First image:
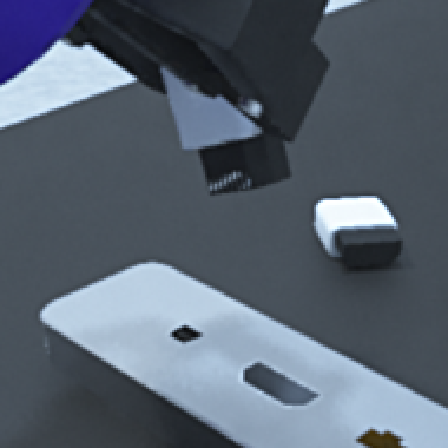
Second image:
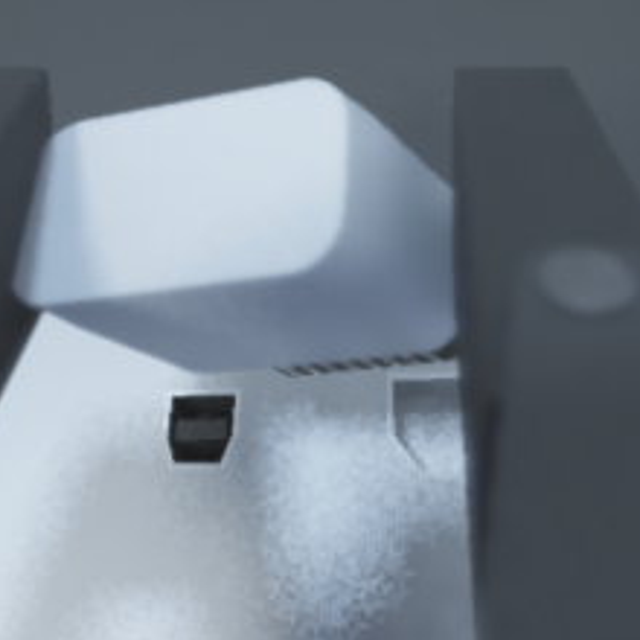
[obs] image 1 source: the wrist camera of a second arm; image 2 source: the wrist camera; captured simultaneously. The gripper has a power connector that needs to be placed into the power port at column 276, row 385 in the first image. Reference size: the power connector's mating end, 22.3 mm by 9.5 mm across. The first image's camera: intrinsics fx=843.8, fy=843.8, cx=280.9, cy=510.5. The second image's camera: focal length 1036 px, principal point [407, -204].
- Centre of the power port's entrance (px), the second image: [483, 422]
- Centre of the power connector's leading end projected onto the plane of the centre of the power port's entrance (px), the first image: [244, 364]
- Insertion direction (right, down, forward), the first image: [-0.03, 0.72, 0.69]
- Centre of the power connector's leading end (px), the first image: [245, 187]
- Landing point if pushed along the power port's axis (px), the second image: [382, 415]
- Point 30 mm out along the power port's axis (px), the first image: [280, 284]

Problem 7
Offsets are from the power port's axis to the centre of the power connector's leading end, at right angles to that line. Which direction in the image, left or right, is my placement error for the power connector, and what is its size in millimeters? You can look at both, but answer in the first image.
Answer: Left, 9 mm

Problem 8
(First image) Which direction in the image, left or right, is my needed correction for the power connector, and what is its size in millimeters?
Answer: Right, 9 mm
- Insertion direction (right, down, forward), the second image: [0.00, 0.65, 0.76]

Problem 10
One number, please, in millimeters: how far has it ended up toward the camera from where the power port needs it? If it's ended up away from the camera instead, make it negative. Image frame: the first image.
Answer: -9 mm
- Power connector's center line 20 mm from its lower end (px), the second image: [265, 245]
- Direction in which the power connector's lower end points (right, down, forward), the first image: [0.25, 0.86, 0.45]

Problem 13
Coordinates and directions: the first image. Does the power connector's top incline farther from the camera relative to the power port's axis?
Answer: Yes

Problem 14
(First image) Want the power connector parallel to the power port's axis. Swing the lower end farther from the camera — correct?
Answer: Yes
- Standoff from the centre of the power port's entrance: 50 mm
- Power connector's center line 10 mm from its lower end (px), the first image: [234, 142]

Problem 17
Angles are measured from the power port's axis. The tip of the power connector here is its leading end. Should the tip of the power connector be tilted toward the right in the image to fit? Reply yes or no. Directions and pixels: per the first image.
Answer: no
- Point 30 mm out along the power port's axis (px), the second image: [500, 370]
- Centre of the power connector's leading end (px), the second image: [372, 311]
